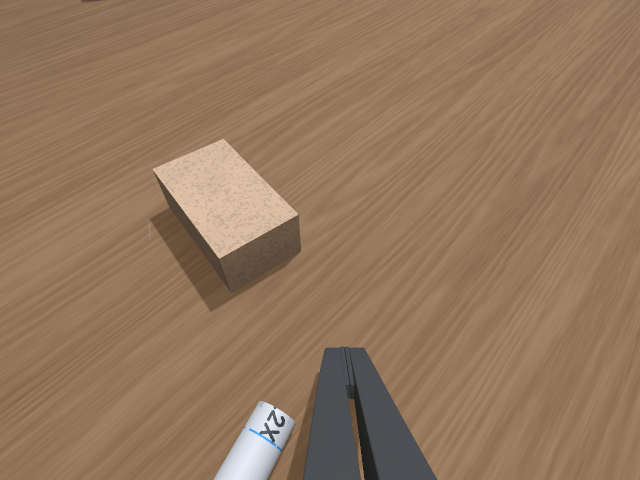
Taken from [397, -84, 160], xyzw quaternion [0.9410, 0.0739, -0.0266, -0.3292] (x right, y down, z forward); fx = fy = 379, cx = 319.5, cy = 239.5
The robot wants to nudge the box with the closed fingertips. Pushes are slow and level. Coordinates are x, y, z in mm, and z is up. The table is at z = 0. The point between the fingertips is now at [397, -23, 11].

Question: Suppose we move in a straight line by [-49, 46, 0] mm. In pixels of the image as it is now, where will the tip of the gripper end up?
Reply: [255, 248]

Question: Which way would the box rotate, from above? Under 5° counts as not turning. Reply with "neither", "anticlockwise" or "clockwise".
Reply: neither
